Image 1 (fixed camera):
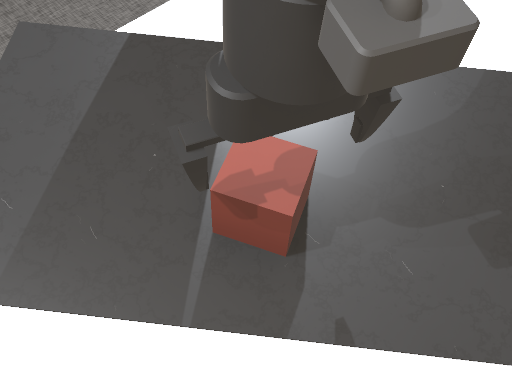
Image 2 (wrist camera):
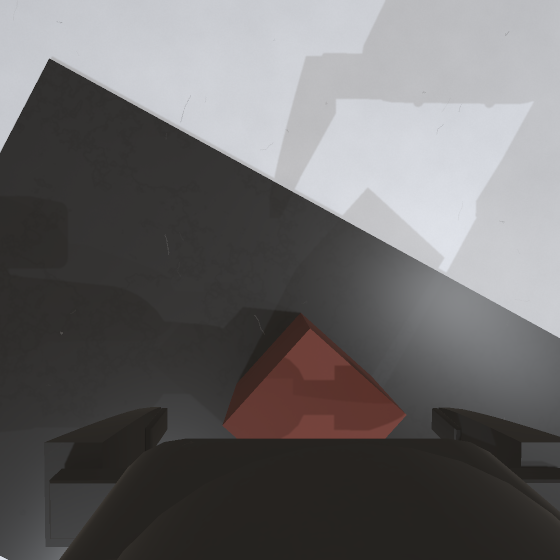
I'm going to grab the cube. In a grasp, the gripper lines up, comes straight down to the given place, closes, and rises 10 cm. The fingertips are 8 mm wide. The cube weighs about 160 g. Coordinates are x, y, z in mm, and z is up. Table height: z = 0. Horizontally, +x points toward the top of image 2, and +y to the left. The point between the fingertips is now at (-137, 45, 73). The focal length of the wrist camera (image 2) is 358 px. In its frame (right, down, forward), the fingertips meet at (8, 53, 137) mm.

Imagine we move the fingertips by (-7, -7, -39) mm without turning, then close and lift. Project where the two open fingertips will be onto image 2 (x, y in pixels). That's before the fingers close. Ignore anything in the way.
(207, 399) and (411, 399)

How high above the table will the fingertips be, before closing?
34 mm

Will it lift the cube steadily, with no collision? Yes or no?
Yes

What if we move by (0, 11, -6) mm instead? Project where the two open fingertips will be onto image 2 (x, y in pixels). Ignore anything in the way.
(143, 412) and (397, 412)

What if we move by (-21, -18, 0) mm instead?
(214, 471) and (475, 471)

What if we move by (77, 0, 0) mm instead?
(166, 214) and (433, 217)

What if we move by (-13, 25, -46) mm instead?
(146, 406) and (343, 406)

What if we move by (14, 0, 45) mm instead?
(114, 436) and (507, 437)
